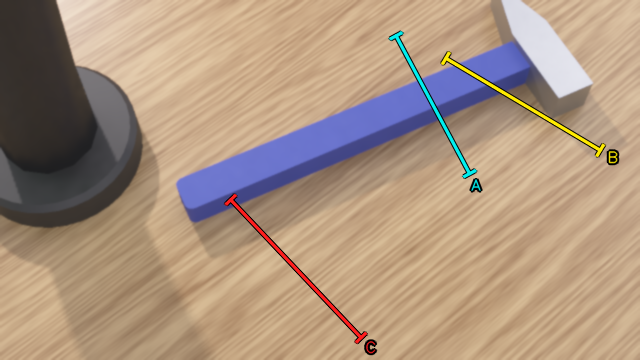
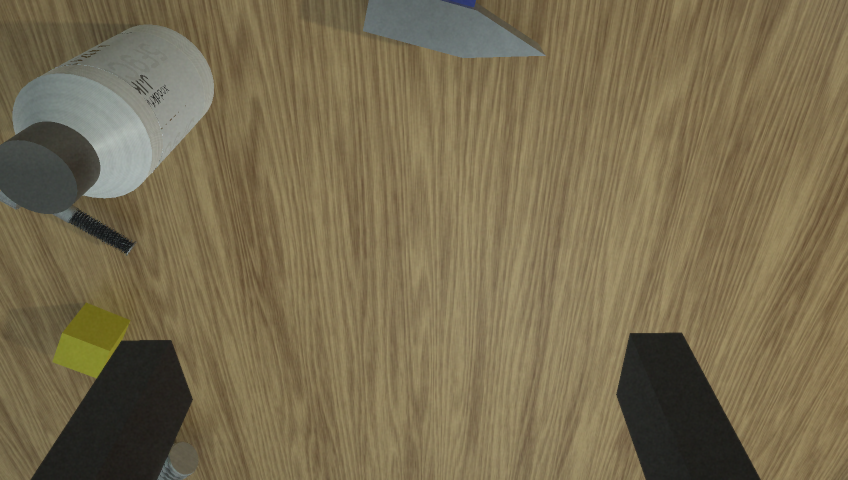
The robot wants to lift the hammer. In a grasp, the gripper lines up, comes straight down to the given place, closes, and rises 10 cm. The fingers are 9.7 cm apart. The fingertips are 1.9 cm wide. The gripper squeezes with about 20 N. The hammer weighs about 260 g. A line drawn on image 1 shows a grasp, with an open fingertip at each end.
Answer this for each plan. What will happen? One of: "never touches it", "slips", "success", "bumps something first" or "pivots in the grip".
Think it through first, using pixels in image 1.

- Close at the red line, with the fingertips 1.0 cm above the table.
Open fingertips: (230, 199) and (361, 337)
Way in: a finger hits the hammer at (220, 197).
Answer: bumps something first
